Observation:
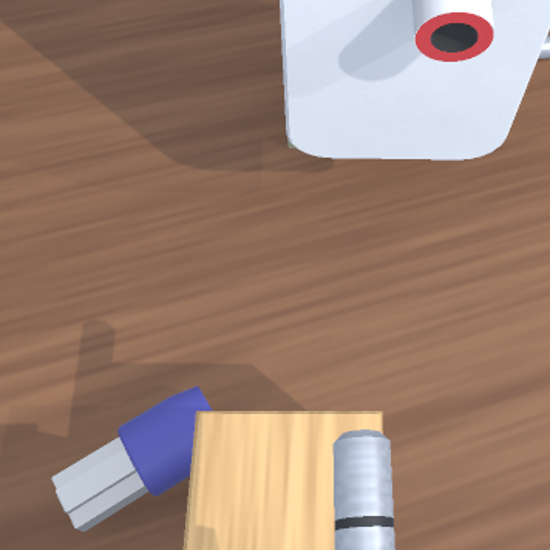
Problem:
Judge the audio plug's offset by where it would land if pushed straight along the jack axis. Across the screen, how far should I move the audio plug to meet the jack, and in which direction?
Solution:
14 mm to the right
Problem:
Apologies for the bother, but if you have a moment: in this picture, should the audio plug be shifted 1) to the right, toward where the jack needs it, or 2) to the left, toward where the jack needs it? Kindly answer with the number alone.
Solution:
1
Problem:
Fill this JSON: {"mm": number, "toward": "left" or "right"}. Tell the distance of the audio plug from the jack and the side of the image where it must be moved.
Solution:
{"mm": 14, "toward": "right"}
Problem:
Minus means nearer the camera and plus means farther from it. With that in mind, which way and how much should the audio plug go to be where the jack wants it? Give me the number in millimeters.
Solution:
-3 mm
